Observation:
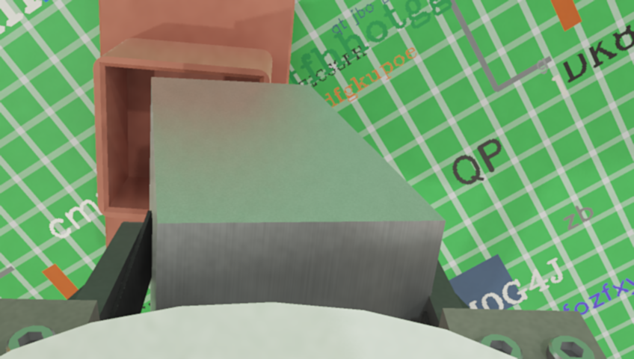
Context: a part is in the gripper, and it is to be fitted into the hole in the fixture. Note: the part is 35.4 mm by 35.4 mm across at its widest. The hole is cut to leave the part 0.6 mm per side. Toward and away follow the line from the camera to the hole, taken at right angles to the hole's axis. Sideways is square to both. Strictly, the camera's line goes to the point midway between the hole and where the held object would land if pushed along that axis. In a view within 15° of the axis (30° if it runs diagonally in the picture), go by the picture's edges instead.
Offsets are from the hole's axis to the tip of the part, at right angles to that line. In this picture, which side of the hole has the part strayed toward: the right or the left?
It has strayed toward the right.
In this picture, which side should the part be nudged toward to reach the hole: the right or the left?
It should be nudged toward the left.
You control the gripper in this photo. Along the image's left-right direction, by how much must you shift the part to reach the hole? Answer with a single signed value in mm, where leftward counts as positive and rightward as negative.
+11 mm
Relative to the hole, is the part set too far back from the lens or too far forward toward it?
Too far forward toward the lens, 6 mm.
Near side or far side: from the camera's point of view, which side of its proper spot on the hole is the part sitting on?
Near side
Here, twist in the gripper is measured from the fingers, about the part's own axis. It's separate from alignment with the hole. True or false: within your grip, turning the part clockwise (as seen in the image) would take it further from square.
True
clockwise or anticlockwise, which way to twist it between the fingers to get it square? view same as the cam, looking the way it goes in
anticlockwise
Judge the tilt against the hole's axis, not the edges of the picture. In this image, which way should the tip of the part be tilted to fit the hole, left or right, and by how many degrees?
Right, 11 degrees
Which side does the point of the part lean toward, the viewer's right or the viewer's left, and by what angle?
The viewer's left, 11°
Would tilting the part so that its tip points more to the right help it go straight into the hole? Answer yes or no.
yes
